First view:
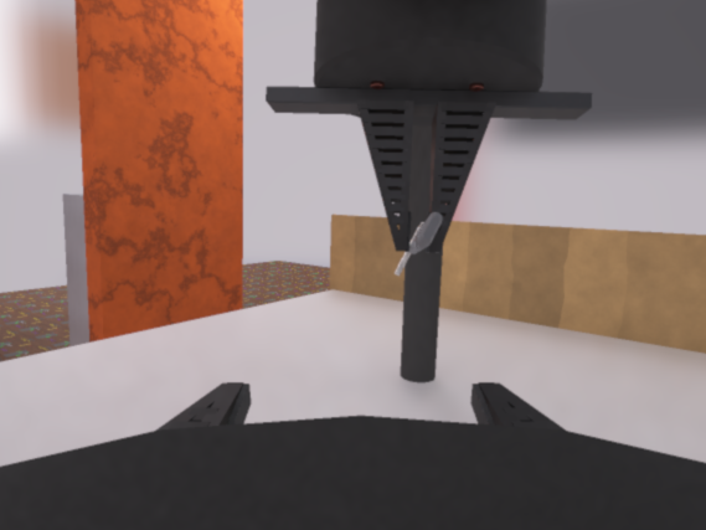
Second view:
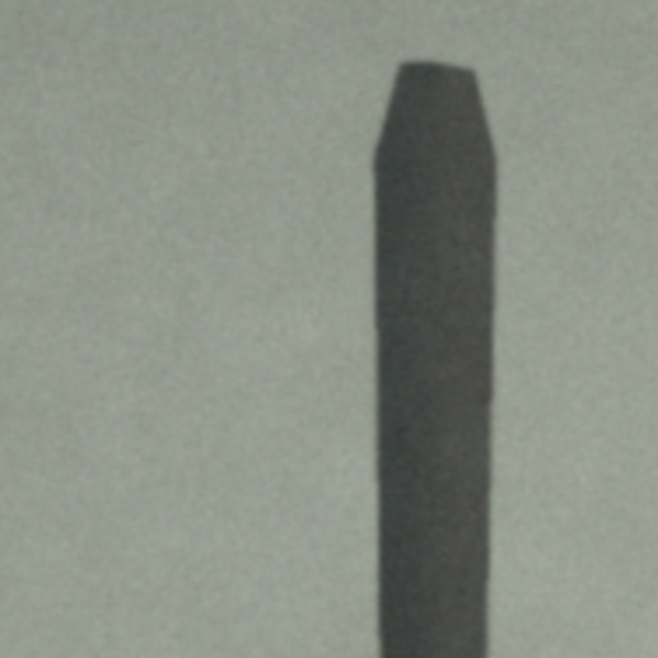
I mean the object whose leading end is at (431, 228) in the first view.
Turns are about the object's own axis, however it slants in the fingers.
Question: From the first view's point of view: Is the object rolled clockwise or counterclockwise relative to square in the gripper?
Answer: Clockwise

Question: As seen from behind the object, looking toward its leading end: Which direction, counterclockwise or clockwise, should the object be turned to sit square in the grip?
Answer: Clockwise

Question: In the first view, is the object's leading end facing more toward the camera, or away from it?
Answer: Toward
